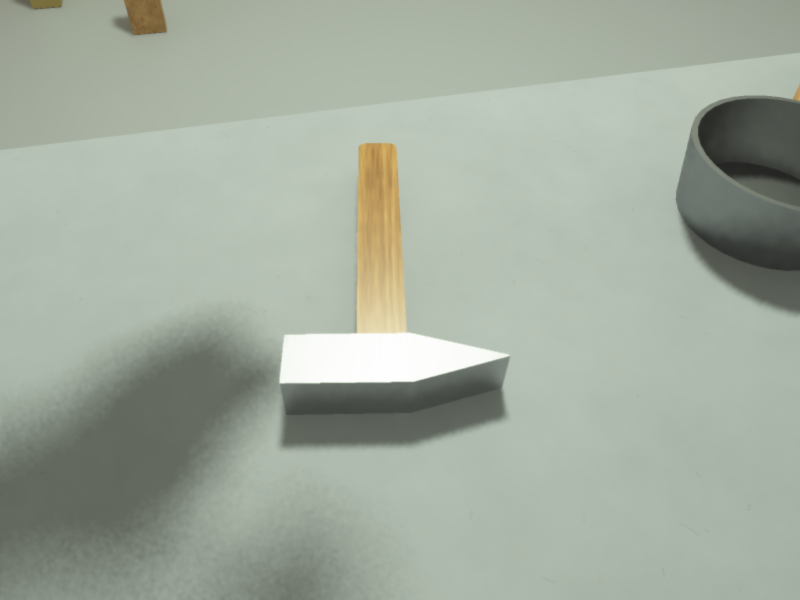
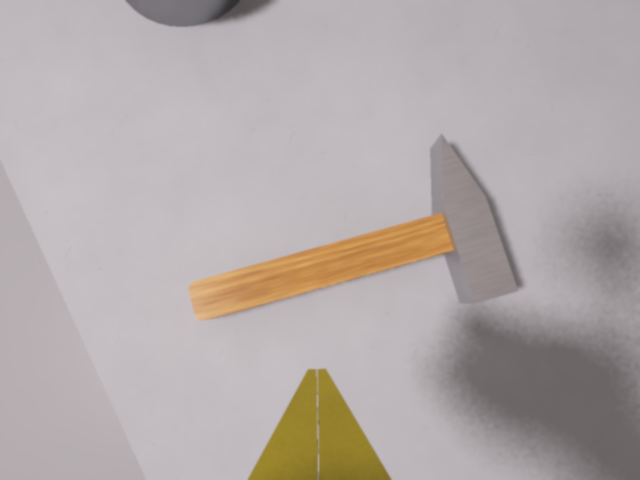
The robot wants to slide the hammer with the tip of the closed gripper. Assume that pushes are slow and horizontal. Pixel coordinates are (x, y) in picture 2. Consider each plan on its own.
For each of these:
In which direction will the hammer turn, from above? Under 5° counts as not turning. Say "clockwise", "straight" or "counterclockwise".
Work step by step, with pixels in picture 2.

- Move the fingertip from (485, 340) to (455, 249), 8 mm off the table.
Center of mass: (452, 236)
Looking along the push, its line passes 1 mm right of the center of mass.
That leaves almost no lever to turn it.
Answer: straight

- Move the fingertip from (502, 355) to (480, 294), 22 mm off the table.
Center of mass: (452, 236)
The line of the push goes through the center of mass.
That leaves almost no lever to turn it.
Answer: straight

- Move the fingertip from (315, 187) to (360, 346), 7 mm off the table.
Center of mass: (452, 236)
Looking along the push, its line passes 74 mm right of the center of mass.
Pushing on the right turns it counterclockwise.
Answer: counterclockwise
